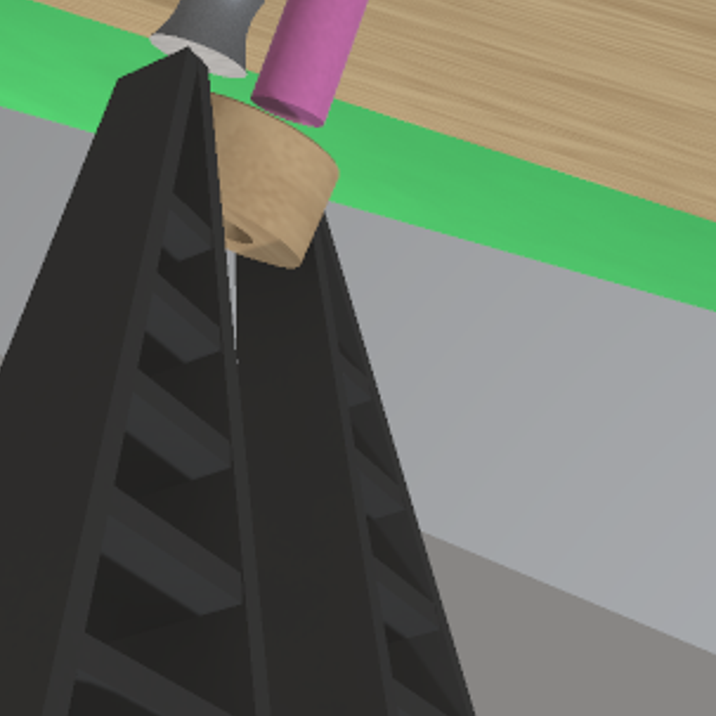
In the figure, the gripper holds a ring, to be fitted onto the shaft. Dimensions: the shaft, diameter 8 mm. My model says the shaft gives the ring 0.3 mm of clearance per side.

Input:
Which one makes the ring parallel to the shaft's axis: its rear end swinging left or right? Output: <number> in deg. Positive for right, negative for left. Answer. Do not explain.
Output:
5

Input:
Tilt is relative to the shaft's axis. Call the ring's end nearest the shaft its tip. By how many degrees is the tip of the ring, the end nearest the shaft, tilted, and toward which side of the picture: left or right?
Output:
5° to the right

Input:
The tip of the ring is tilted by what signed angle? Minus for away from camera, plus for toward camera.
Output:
-5°

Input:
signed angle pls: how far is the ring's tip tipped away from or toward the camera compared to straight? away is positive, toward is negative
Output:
+5°
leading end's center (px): (254, 134)
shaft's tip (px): (287, 111)
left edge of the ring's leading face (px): (171, 95)
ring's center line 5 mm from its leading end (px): (233, 178)
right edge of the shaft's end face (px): (323, 125)
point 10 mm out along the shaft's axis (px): (253, 203)
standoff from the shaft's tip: 3 mm
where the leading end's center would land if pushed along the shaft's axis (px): (266, 103)
